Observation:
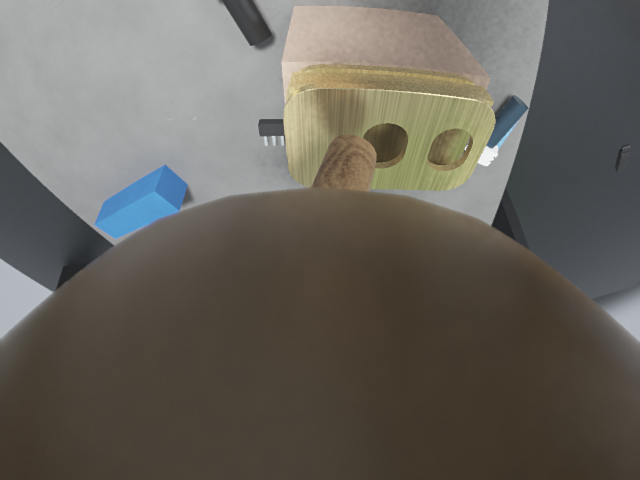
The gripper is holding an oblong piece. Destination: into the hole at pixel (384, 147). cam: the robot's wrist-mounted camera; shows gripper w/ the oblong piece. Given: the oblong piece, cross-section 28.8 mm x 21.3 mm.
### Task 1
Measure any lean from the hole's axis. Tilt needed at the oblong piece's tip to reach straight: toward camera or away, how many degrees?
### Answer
Toward, 4.7°
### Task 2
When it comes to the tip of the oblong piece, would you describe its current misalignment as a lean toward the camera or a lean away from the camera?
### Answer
Away
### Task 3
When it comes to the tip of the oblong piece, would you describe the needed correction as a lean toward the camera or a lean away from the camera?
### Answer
Toward
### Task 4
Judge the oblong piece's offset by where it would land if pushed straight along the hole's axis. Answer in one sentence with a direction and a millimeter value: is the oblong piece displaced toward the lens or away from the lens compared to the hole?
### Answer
It is displaced 9.3 mm toward the lens.
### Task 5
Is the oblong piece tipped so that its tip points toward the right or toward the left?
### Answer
Its tip points toward the right.
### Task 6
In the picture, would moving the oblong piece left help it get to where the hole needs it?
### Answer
No
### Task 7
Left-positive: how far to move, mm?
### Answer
-15.9 mm
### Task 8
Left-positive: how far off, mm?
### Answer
15.9 mm
